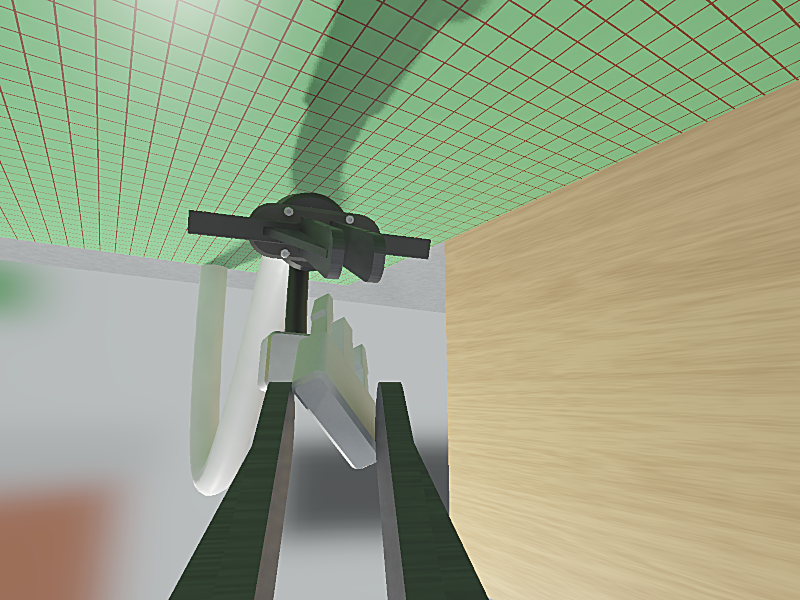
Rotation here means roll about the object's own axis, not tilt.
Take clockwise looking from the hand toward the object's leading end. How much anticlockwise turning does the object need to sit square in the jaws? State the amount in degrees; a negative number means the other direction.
-31.1
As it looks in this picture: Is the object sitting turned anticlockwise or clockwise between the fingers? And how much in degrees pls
Anticlockwise, 31.1°
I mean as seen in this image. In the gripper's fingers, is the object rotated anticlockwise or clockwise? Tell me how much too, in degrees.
Anticlockwise, 31.1°
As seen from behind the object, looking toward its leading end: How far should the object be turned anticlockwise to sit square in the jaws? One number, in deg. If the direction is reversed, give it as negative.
-31.1
